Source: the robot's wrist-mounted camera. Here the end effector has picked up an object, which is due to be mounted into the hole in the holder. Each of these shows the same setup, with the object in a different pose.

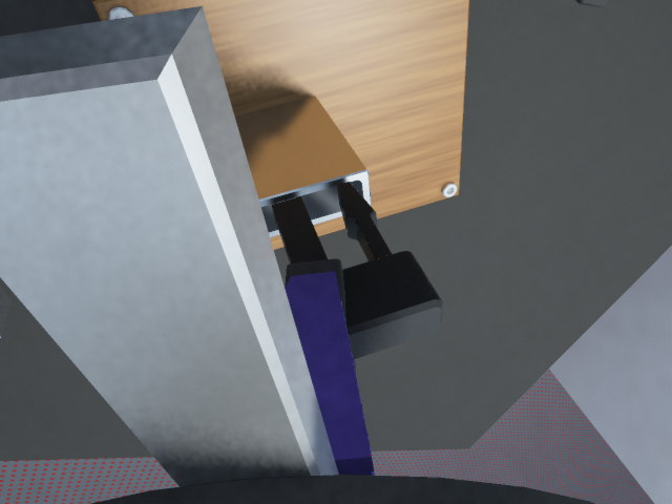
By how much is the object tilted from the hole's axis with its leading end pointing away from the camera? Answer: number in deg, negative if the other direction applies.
-3
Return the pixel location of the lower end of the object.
(288, 210)
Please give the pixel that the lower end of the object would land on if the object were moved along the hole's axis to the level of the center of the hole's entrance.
(286, 206)

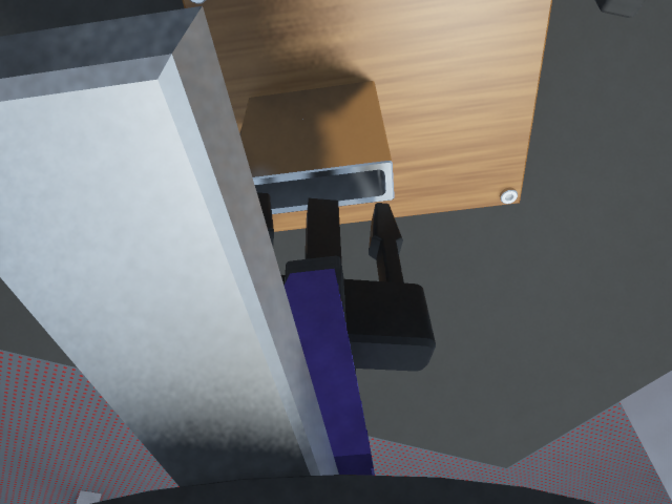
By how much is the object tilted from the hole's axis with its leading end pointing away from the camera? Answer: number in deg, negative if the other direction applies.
0
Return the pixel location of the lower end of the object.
(322, 209)
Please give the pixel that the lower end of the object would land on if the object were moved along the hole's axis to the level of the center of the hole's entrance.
(321, 192)

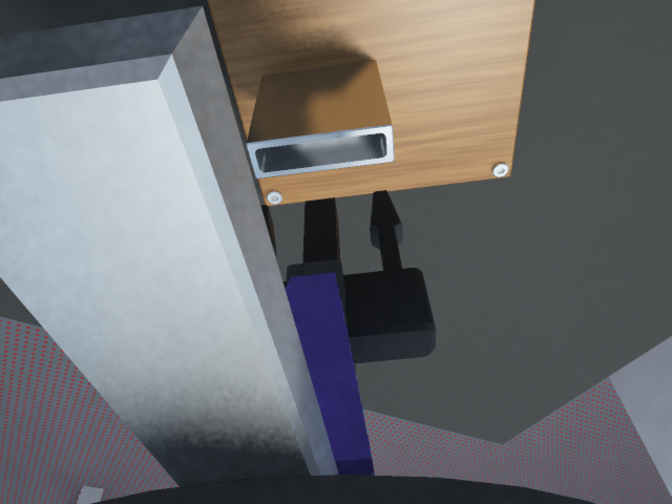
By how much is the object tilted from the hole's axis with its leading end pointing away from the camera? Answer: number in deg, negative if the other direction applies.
0
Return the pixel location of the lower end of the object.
(321, 209)
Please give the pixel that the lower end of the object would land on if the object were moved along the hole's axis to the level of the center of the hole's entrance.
(321, 153)

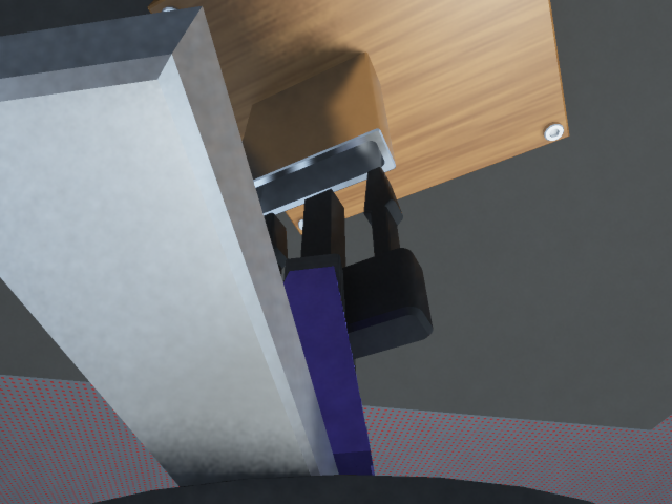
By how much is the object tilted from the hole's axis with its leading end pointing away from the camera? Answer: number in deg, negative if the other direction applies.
-3
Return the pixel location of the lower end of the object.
(324, 202)
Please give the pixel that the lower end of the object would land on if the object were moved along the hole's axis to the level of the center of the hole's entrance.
(324, 185)

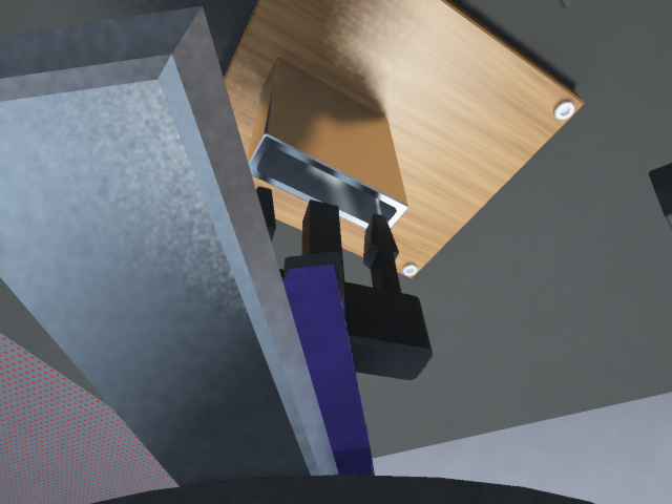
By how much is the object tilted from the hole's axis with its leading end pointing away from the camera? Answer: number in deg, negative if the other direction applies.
1
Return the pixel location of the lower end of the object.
(320, 212)
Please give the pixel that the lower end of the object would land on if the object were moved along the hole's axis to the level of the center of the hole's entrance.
(320, 199)
